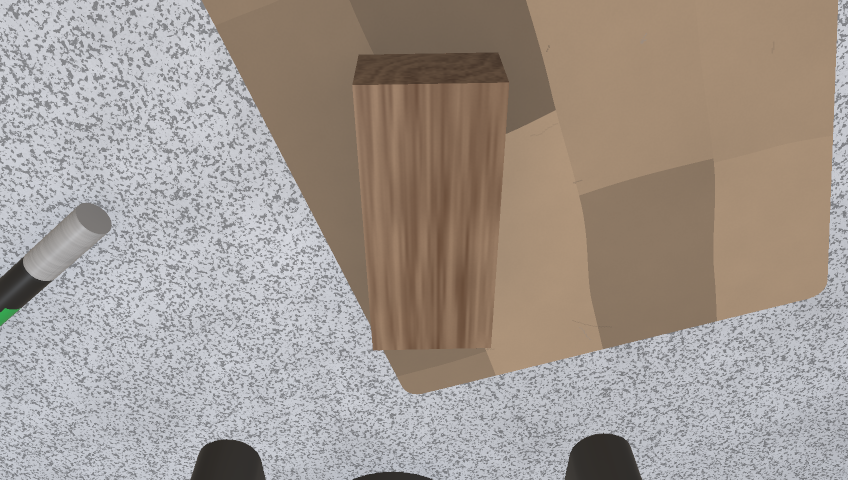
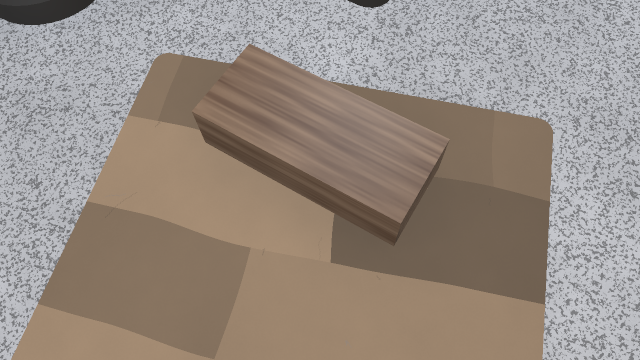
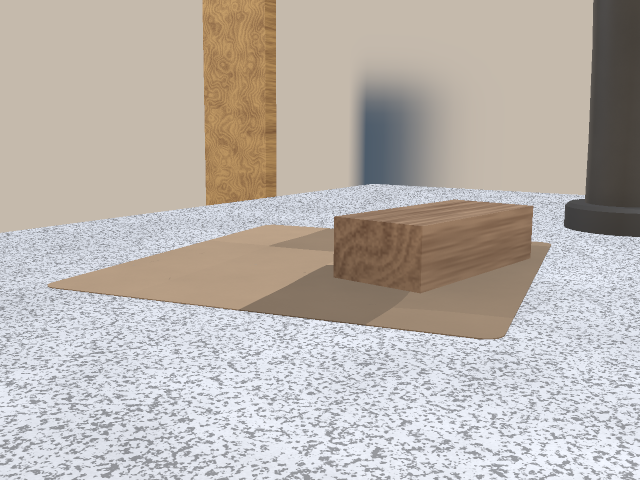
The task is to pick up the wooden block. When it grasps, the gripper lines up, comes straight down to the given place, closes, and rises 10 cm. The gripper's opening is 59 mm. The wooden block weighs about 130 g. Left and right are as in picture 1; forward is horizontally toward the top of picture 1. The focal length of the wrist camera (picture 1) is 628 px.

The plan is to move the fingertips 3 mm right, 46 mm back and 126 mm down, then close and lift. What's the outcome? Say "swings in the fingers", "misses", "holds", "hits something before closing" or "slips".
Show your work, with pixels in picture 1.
Open fingertips: (347, 268) and (494, 266)
Their height above the table: 38 mm
Way in: clear.
Between the pads: nothing. They close 6 mm short of it.
Answer: misses

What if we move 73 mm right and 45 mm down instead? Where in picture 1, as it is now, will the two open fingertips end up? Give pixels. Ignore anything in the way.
(586, 312) and (814, 309)

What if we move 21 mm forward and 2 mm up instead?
(244, 404) and (584, 399)
